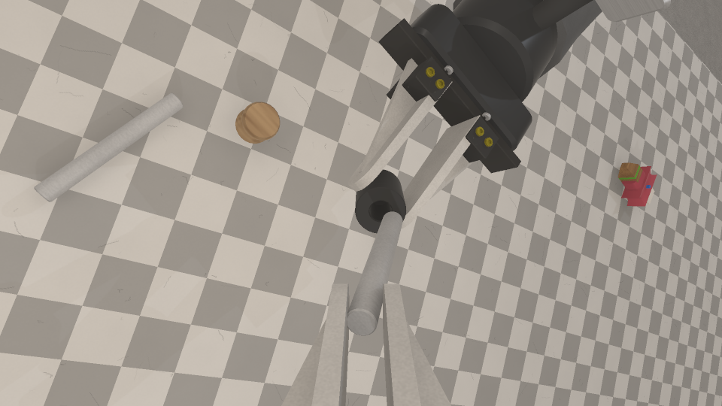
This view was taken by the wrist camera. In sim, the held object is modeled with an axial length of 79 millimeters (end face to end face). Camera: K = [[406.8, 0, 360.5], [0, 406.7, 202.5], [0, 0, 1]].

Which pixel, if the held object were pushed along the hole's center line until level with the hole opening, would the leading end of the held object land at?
(392, 219)
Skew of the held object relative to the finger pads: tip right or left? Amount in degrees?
Right, 10°
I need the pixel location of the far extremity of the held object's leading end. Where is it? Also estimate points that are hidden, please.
(393, 228)
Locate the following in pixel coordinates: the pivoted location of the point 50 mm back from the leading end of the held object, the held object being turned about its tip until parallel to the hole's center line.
(401, 281)
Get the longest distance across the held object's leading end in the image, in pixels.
18 px
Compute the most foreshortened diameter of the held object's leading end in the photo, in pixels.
16 px
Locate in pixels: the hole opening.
(380, 211)
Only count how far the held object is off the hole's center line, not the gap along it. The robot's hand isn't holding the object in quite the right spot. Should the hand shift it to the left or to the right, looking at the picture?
It should shift it to the left.
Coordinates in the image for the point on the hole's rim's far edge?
(381, 221)
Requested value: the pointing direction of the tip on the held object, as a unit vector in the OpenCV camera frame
[0.19, -0.34, 0.92]
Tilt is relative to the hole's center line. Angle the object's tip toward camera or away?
toward
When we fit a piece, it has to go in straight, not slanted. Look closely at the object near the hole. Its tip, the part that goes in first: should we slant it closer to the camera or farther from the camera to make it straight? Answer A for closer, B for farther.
A
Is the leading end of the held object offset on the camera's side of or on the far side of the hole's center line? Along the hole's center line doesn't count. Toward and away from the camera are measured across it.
Far side
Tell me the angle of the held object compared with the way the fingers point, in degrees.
11°
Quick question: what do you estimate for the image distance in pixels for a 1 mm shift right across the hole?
2.1
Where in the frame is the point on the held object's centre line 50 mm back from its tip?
(376, 273)
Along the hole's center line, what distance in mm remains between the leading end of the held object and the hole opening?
0.9 mm
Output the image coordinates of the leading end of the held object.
(392, 220)
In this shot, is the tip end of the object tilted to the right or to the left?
It's tilted to the right.
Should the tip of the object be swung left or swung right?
It should be swung left.
